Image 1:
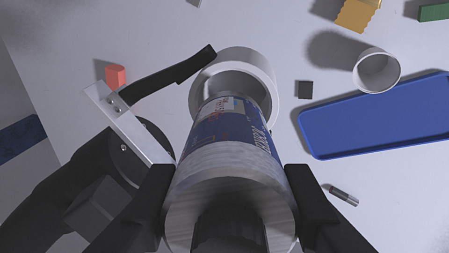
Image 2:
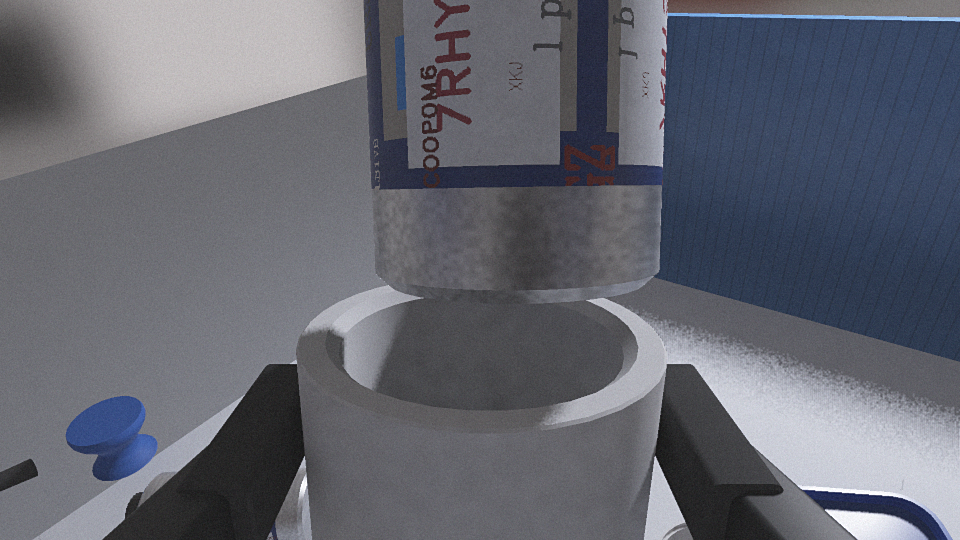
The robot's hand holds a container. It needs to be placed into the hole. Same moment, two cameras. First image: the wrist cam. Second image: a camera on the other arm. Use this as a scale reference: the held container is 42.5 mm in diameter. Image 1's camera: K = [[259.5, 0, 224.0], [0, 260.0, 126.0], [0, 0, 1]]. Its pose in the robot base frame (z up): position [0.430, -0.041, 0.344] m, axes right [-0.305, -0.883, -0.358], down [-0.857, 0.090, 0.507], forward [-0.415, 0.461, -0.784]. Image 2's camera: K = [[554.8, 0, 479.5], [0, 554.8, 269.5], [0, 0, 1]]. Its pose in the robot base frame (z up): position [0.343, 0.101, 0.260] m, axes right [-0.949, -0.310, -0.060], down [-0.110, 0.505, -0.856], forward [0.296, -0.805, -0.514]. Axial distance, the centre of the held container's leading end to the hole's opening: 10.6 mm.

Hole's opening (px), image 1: [232, 106]
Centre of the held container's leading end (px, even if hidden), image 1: [229, 122]
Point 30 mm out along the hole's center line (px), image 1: [227, 128]
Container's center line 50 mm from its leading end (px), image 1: [229, 161]
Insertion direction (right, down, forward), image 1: [0.12, -0.47, 0.87]
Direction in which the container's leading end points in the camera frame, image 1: [0.02, -0.36, 0.93]
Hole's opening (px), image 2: [481, 329]
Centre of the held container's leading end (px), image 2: [515, 278]
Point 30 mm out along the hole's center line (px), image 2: [485, 147]
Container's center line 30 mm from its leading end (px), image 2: [513, 77]
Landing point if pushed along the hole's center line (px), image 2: [512, 341]
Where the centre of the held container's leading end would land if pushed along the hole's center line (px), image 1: [231, 115]

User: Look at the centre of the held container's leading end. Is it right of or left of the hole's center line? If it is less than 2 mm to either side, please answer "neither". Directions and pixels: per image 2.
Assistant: Right

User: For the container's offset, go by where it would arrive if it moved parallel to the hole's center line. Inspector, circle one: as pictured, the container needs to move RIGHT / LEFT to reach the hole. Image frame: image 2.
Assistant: Left

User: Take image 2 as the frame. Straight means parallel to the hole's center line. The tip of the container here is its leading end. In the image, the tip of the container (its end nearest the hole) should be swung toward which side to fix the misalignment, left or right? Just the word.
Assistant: left

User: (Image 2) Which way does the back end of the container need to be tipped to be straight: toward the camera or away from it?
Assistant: The back end needs to be tipped toward the camera.

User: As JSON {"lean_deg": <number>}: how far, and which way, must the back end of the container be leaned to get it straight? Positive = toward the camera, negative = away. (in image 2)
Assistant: {"lean_deg": 9.0}

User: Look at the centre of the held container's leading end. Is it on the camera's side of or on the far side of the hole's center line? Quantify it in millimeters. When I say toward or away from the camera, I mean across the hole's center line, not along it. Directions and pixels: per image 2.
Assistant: Camera's side, 4 mm
